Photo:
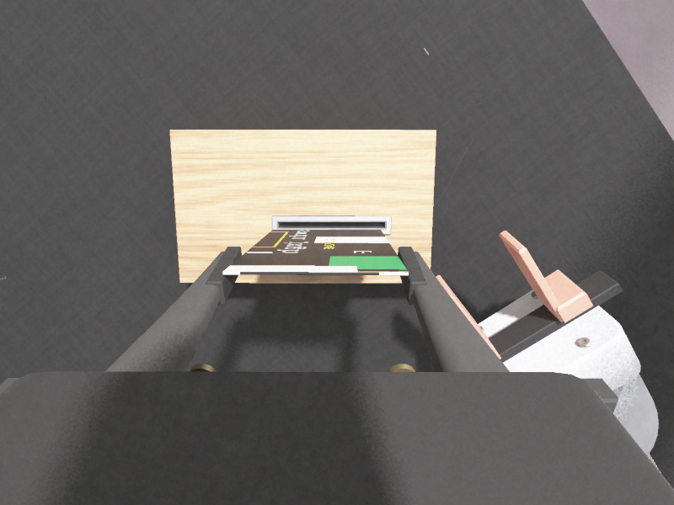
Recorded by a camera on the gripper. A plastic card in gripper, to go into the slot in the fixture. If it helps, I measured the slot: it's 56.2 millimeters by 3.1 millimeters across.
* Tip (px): (326, 230)
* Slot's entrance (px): (331, 225)
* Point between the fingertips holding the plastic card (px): (319, 256)
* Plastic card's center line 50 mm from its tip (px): (321, 249)
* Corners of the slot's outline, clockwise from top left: (278, 222), (385, 222), (385, 228), (278, 228)
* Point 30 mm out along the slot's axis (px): (330, 232)
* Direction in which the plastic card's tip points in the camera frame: [0.01, -0.20, 0.98]
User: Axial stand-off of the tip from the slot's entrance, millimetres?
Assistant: Can't tell exactly from nearly end-on: about 0 to 17 mm. A look from the side would help.
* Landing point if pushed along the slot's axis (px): (327, 228)
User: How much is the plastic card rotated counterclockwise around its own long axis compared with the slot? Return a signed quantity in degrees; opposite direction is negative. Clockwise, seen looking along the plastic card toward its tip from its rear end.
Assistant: 0
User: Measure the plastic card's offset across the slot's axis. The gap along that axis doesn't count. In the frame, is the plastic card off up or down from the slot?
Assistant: down
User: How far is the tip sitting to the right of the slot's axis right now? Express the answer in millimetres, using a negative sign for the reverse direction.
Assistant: -2
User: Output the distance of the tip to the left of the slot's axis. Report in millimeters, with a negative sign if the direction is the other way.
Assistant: +2
